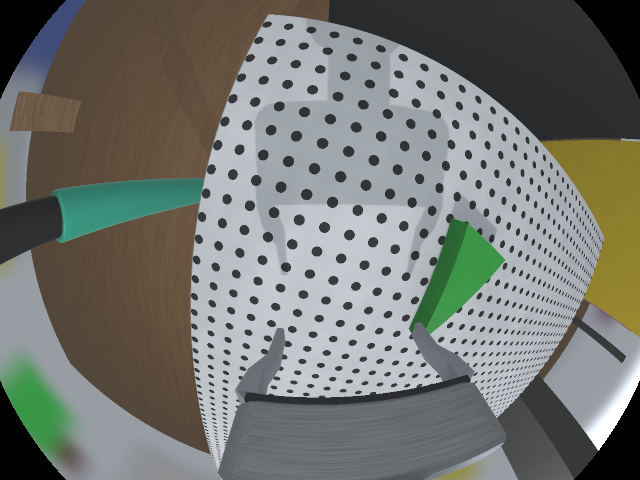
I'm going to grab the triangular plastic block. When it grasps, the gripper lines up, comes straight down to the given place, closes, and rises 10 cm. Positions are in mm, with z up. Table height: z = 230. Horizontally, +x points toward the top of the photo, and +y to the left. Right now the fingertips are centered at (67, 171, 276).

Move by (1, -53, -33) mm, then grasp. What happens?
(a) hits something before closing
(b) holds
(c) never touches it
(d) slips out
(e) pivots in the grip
a

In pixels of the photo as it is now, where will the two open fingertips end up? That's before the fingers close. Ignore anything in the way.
(347, 312) and (447, 303)
